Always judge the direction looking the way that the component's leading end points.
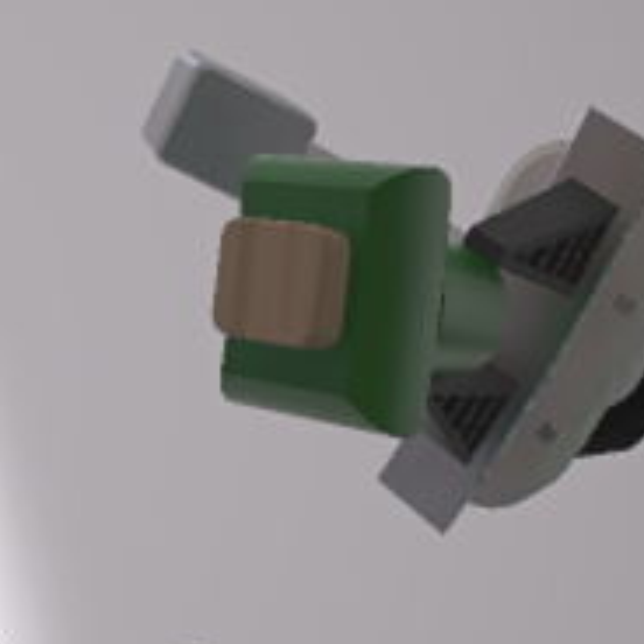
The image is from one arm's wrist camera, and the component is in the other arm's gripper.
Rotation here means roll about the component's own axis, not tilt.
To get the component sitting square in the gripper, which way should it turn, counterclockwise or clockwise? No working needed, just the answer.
counterclockwise
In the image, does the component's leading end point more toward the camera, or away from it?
toward
